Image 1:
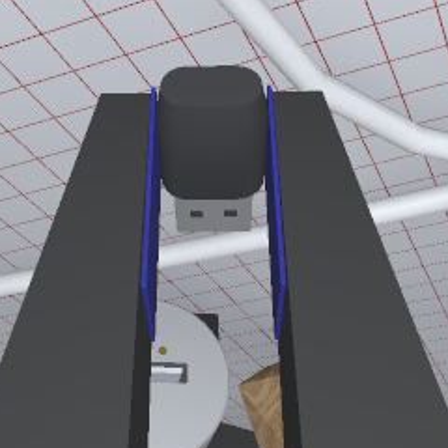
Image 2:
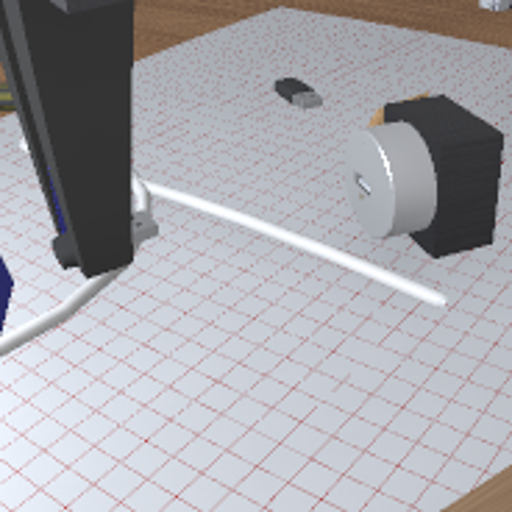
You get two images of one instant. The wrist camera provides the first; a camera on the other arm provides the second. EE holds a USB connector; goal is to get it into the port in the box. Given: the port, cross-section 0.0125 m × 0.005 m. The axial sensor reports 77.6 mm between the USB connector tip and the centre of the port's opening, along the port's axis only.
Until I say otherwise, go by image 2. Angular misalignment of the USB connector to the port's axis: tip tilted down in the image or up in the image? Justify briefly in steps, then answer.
Tip at [151, 222]
30 mm back along its center line: [67, 250]
If it were straight, that would be at [64, 241]
The difference has a component of 10.0 px down in the image
At about 3.1 px/mm, that's 10.0 / 3.1 = 3.2 mm
Its back end leans asin(3.2 / 30) = 6° that way, so its tip points up in the image
Final answer: up
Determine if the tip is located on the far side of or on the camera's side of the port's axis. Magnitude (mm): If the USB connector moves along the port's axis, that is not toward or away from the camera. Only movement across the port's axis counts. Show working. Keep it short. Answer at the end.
Image 2: tip at [151, 222], port at [362, 183]
Image 1: tip at [213, 220], port at [162, 372]
Let g be the gap along the axis, d the offset away from image 2's camera, and s the offset downward in image 2
s ≈ -2.2 mm
In image 2 it looks 70.8 mm out along the axis: 0.92 g + 0.4 d = 70.8
In image 1 it looks 0.7 mm across the axis (right is positive): 0.7 d - 0.71 s = 0.7
Solving: g = 77.5 mm, d = -1.2 mm
Final answer: camera's side, 1.2 mm
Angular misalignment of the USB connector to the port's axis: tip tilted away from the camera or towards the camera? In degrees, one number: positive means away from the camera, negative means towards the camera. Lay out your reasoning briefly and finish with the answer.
If it were straight, the USB connector would be seen about 82° from end-on
It's seen about 74° from end-on
Its back end leans 82 - 74 = 8° towards the camera, so its tip points away from the camera
Final answer: 8
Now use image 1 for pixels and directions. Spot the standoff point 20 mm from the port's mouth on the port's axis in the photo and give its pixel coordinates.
[172, 340]
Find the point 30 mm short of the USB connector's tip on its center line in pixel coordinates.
[211, 103]
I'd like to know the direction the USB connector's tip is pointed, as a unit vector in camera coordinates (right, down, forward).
[0.00, 0.63, 0.78]
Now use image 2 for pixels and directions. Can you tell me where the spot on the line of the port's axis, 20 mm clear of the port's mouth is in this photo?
[311, 194]
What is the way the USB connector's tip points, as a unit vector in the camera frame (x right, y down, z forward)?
[0.83, -0.32, 0.47]
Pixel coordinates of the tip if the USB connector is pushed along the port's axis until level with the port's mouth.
[362, 177]
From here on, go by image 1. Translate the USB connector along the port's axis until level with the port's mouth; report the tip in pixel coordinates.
[161, 383]
